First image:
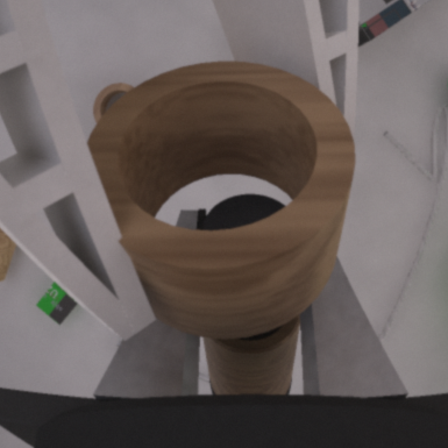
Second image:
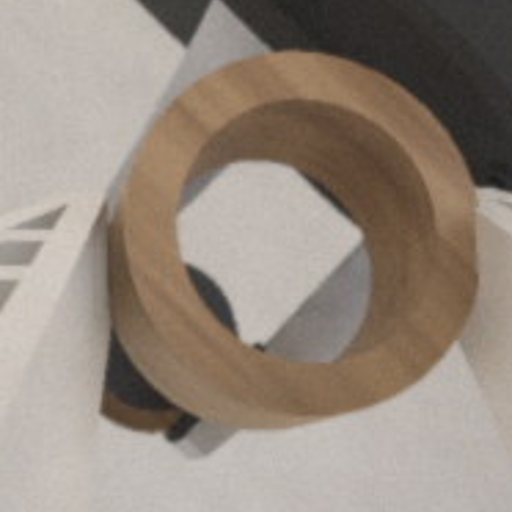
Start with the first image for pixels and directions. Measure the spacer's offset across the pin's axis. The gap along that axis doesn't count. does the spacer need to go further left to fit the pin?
no
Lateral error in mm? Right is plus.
-4 mm
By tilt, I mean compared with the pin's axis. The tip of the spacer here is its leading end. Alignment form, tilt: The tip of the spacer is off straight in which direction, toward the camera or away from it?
The tip is off straight by 8° away from the camera.
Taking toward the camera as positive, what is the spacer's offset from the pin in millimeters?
12 mm
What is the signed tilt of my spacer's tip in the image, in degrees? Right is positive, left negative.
2°
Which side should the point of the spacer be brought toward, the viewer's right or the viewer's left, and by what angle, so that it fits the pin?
The viewer's left, 2°
